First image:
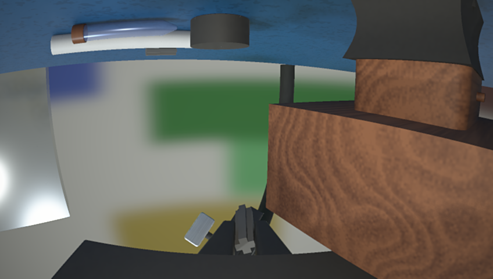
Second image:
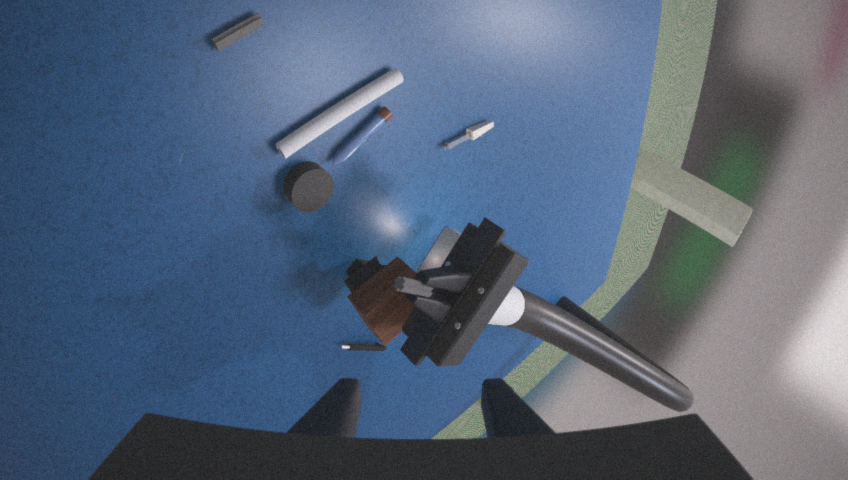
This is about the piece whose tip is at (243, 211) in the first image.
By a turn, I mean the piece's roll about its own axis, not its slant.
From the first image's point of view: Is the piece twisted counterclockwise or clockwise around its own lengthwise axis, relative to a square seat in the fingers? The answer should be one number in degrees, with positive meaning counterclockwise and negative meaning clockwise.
16

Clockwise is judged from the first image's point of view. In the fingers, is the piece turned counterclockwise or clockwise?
Counterclockwise
